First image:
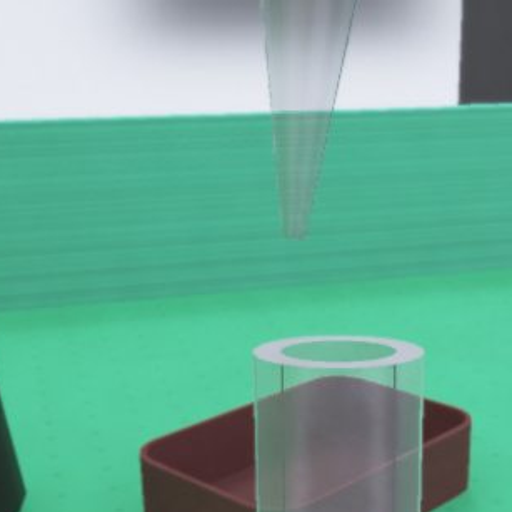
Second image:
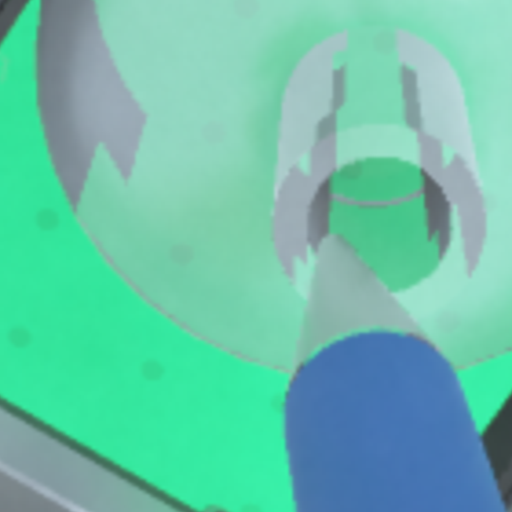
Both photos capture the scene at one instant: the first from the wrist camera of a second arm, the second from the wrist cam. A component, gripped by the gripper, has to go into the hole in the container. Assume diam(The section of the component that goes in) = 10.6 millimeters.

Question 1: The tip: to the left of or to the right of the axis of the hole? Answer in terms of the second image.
left

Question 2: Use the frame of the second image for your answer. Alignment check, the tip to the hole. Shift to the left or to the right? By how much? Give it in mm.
3.4 mm right

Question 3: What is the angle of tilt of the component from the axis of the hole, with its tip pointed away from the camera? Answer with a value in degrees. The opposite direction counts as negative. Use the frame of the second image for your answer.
0

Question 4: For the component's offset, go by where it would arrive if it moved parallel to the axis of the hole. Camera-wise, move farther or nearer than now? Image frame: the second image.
Farther

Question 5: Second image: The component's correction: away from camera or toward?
Away from the camera.

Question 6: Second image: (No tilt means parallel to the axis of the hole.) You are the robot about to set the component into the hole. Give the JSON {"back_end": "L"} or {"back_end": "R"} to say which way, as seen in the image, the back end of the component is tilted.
{"back_end": "R"}
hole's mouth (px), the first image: (338, 350)
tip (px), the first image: (293, 238)
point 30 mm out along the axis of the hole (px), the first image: (338, 17)
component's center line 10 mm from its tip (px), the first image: (300, 127)
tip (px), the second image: (333, 248)
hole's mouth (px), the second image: (379, 225)
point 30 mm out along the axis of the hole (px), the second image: (388, 390)
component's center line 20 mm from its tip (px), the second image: (360, 360)
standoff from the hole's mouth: 10.6 mm
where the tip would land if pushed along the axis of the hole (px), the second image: (333, 198)
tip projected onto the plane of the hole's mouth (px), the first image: (295, 350)
